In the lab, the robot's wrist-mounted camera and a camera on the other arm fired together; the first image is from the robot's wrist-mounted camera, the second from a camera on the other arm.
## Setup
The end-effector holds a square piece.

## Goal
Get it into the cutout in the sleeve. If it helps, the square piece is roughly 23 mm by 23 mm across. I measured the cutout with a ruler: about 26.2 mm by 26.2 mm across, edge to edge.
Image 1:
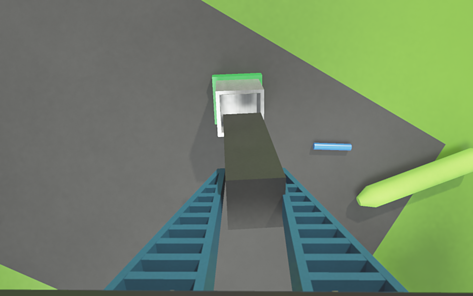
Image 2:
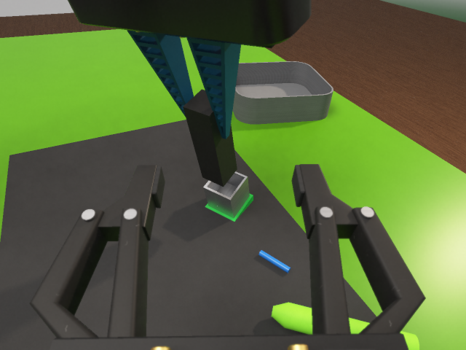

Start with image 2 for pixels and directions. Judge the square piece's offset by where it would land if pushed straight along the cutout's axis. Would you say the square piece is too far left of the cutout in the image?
Yes

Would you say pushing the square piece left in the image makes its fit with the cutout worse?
Yes

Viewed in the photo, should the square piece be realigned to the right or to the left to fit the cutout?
Right

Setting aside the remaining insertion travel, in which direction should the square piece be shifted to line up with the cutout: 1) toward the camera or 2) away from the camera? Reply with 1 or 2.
2

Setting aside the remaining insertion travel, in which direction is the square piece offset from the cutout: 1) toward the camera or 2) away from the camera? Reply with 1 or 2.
1

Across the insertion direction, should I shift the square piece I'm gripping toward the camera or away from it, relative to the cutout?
I should shift it away from the camera.
